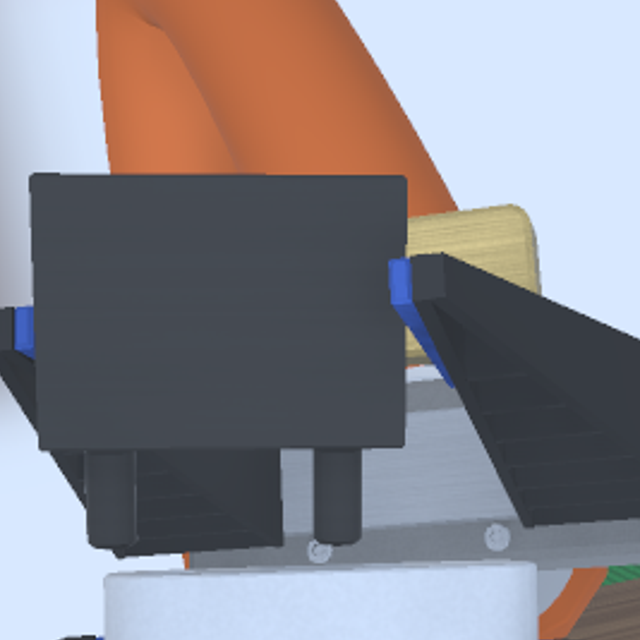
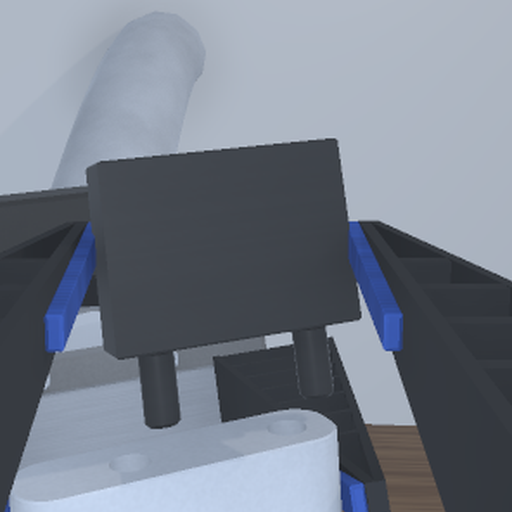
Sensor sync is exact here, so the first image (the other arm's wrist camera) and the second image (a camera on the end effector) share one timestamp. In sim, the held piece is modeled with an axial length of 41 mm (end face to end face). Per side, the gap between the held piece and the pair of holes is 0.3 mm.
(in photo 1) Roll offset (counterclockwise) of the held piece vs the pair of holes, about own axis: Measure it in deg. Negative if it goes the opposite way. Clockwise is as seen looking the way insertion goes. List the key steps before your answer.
Across its leading end, its midline runs from x=88, y=546 to x=360, y=542
Matched to the pair of holes, that would run from x=87, y=548 to x=359, y=540
So it's rolled about 5° clockwise
Answer: -5
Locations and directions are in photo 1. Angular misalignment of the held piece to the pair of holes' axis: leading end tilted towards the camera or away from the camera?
away
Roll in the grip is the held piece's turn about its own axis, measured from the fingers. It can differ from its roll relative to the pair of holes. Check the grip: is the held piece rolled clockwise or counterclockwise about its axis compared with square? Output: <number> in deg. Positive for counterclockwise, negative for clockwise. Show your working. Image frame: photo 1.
Across its leading end, its midline runs from x=88, y=546 to x=360, y=542
Square in the fingers, that would run from x=98, y=538 to x=358, y=549
So it's rolled about 17° counterclockwise
Answer: 17
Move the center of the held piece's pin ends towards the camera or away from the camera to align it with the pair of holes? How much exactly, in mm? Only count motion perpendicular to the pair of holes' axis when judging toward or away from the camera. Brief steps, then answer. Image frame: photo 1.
Photo 1: leading end at x=225, y=544, pair of holes at x=280, y=569
Photo 2: leading end at x=242, y=410, pair of holes at x=211, y=444
Let g be the gap along the axis, d the offset away from photo 1's camera, and s the offset to the right in photo 1
s ≈ -6.3 mm
In photo 1 it looks 3.0 mm out along the axis: 1.0 g + 0.05 d = 3.0
In photo 2 it looks 4.7 mm out along the axis: 0.93 g - 0.36 d - 0.1 s = 4.7
Solving: g = 3.2 mm, d = -3.1 mm
Answer: away, 3.1 mm
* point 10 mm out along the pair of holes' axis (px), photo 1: x=278, y=483
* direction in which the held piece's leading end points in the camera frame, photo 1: [0.00, 0.99, 0.14]
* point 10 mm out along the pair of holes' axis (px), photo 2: x=207, y=379
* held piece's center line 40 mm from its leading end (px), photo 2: x=212, y=156
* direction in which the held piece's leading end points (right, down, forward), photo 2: [0.12, 0.98, -0.13]
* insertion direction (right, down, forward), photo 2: [0.06, 1.00, 0.02]
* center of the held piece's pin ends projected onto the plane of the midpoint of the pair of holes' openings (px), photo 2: x=243, y=430
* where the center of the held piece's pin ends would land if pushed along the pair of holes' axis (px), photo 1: x=226, y=571
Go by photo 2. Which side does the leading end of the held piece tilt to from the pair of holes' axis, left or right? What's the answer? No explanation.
right
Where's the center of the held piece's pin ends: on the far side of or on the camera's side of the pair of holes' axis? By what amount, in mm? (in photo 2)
far side, 4.8 mm
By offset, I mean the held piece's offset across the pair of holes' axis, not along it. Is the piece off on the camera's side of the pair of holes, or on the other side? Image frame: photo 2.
the other side
